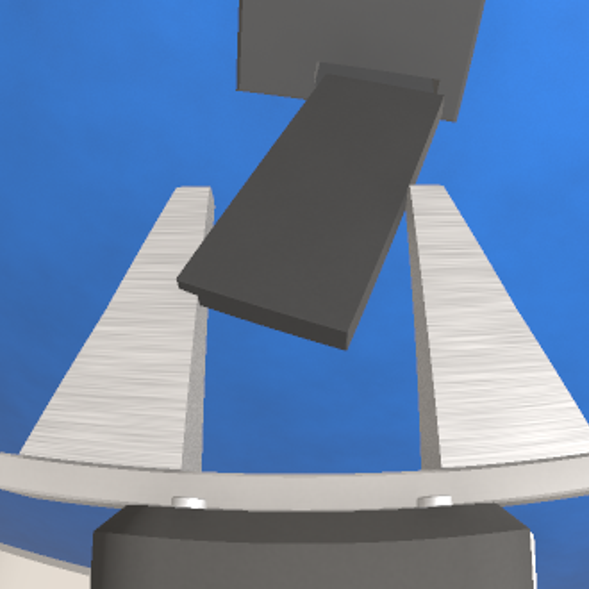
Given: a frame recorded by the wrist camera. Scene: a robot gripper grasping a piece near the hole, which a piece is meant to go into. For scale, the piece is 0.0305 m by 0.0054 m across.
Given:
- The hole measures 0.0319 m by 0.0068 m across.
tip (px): (383, 92)
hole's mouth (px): (376, 81)
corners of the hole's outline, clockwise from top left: (316, 61), (439, 79), (434, 102), (314, 84)
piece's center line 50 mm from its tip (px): (312, 220)
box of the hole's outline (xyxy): [314, 61, 439, 102]
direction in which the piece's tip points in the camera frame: [0.37, -0.61, 0.70]
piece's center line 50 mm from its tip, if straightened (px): (377, 221)
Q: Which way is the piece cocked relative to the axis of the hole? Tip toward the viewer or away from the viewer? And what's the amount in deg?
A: toward, 3 degrees
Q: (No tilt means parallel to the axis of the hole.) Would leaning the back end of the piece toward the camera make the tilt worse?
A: No
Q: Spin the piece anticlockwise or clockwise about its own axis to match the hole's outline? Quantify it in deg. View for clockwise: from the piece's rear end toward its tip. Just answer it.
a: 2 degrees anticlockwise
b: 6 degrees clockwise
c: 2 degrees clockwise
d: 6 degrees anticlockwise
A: b
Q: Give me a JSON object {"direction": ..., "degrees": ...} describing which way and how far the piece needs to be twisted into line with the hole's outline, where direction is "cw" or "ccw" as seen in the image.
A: {"direction": "cw", "degrees": 6}
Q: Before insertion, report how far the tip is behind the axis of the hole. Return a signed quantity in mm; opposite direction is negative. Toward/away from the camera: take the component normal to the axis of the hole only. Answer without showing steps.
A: 0.3
